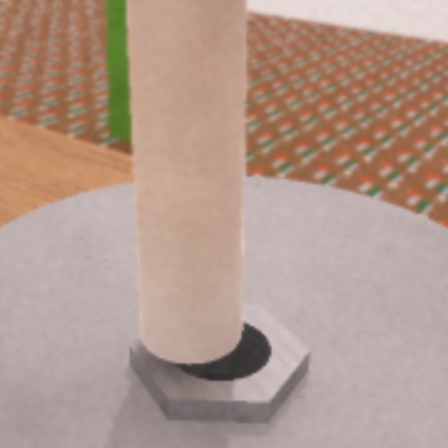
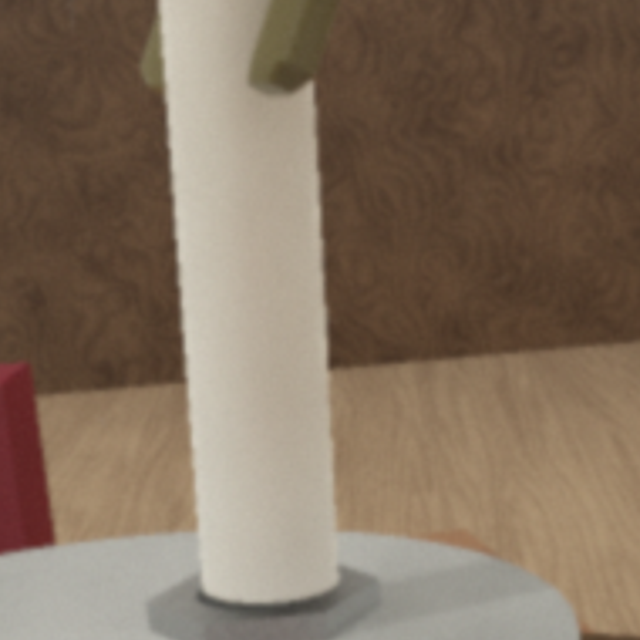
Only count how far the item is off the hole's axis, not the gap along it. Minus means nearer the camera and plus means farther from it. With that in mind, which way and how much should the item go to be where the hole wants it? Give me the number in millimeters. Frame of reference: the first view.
-1 mm

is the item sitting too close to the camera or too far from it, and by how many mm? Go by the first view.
too far from the camera, 1 mm

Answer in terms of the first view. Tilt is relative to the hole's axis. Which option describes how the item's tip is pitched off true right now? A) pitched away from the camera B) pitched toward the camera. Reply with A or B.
A

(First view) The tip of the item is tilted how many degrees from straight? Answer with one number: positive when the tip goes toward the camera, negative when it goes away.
-2°

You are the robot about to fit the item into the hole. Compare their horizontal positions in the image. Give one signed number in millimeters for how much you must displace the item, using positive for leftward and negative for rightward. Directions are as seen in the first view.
-4 mm

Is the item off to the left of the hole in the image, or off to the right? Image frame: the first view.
It's off to the left.

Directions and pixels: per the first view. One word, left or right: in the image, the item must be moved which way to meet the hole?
right
